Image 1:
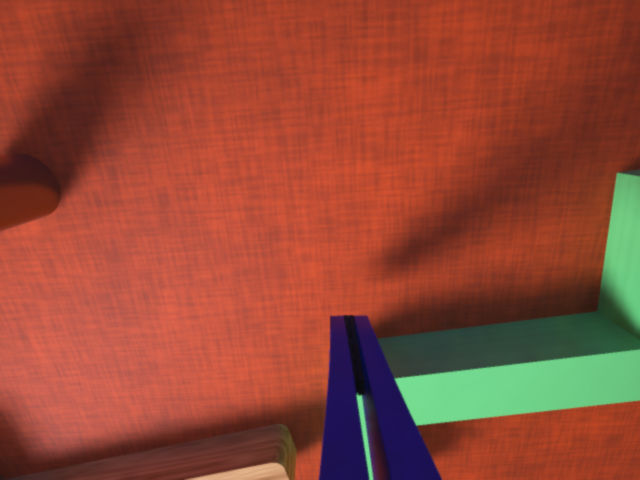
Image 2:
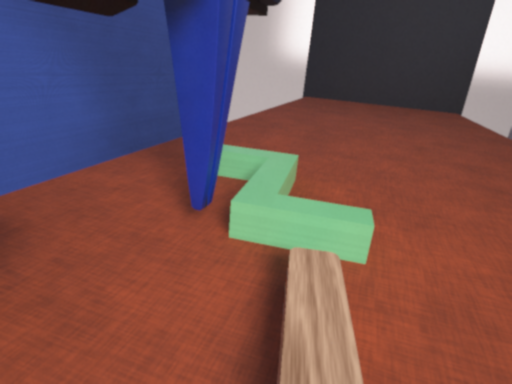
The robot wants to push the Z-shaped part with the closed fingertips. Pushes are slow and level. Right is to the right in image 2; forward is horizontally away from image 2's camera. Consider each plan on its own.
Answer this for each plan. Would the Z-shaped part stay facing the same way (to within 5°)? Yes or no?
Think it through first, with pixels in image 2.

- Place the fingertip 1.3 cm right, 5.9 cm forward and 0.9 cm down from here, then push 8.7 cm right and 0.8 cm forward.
Center of mass: (270, 187)
Path: (229, 188) to (335, 193)
Looking along the push, its line passes 1.1 cm left of the center of mass.
Pushing on the left turns it clockwise.
Answer: No

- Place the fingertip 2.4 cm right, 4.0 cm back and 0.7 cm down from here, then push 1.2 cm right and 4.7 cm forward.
Center of mass: (270, 187)
Path: (235, 253) to (257, 216)
Looking along the push, its line passes 0.1 cm right of the center of mass.
That leaves almost no lever to turn it.
Answer: Yes
